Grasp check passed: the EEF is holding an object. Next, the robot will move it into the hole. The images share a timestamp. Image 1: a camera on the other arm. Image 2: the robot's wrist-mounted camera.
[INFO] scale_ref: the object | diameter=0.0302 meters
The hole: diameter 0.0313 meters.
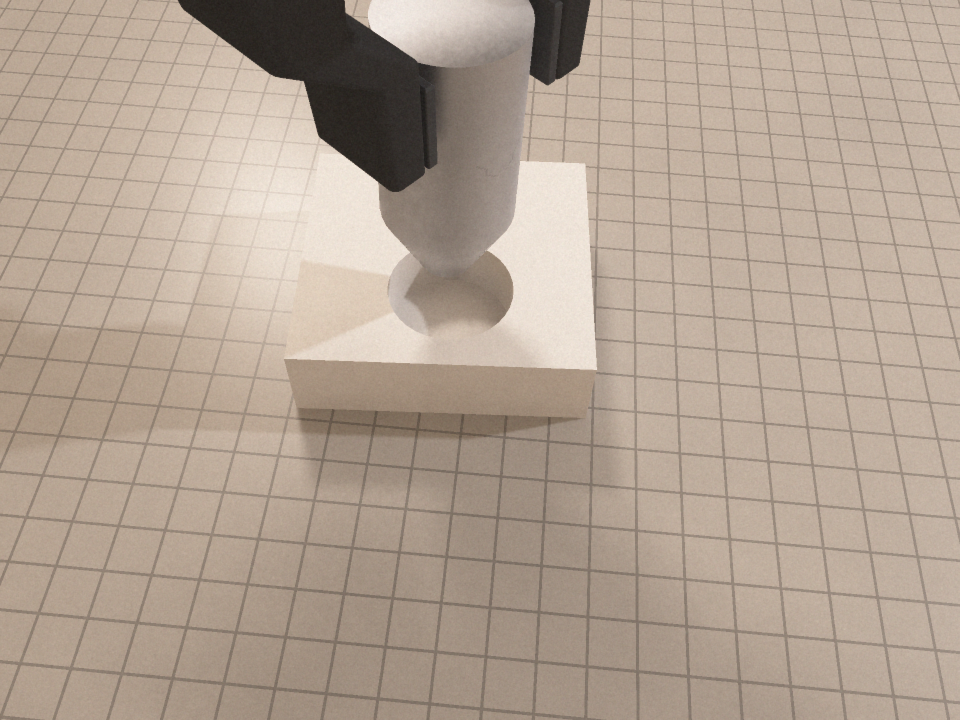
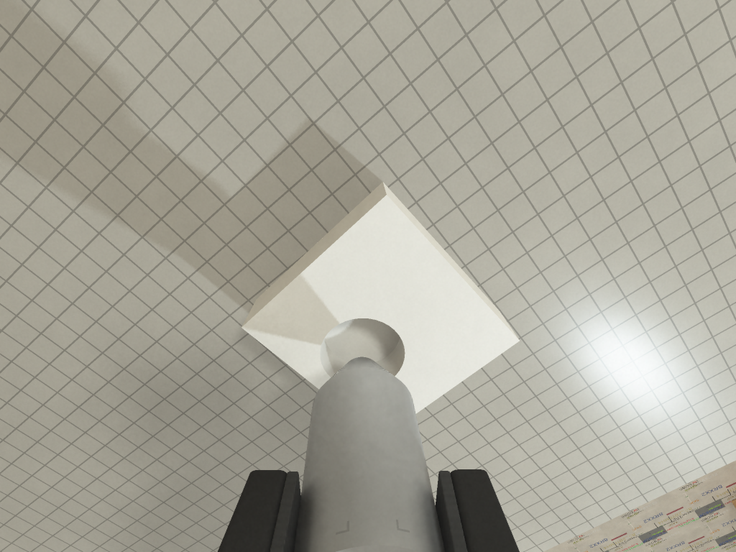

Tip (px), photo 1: (446, 257)
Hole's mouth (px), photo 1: (450, 288)
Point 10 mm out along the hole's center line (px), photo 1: (450, 262)
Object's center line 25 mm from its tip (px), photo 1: (448, 180)
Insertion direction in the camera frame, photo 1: [-0.03, 0.57, 0.82]
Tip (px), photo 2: (361, 371)
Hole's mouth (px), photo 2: (362, 355)
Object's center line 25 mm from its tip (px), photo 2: (363, 427)
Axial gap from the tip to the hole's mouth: 11.0 mm
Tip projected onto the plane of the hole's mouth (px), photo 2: (361, 352)
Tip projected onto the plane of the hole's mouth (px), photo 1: (446, 287)
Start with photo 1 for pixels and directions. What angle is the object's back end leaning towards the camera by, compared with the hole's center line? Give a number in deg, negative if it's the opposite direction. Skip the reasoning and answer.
-1
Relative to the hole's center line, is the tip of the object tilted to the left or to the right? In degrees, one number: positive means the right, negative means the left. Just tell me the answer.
-1
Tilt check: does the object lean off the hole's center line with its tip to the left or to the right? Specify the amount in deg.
Left, 1°
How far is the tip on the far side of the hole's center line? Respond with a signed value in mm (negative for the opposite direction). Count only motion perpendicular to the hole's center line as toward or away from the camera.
0.5
